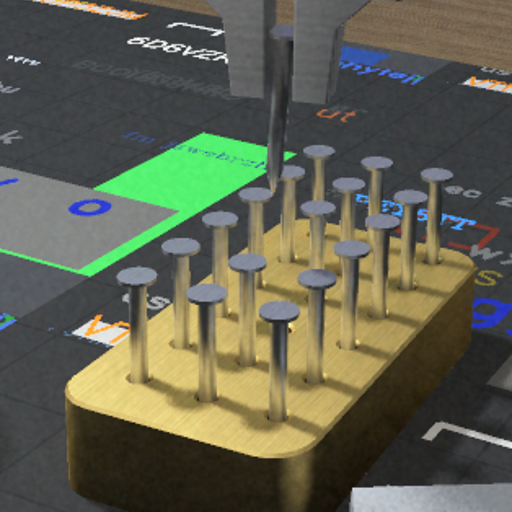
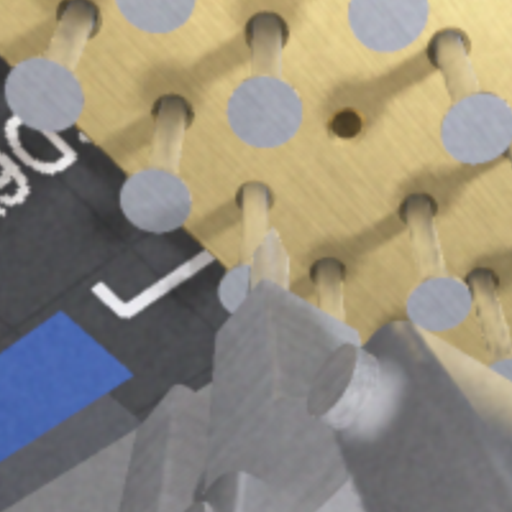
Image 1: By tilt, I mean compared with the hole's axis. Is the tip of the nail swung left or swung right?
It's swung left.
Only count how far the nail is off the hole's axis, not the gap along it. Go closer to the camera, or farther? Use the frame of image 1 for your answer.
Farther.
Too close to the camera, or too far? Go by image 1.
Too close.
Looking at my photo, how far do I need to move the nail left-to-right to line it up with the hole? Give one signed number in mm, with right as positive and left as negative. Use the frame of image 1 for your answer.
+3 mm
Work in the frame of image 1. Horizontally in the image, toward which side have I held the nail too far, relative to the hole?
The left.
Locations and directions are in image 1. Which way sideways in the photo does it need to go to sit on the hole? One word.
right
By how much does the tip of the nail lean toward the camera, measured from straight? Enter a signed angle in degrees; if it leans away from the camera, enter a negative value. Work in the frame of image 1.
-2°
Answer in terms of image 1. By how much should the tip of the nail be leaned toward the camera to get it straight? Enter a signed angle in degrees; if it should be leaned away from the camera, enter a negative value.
2°
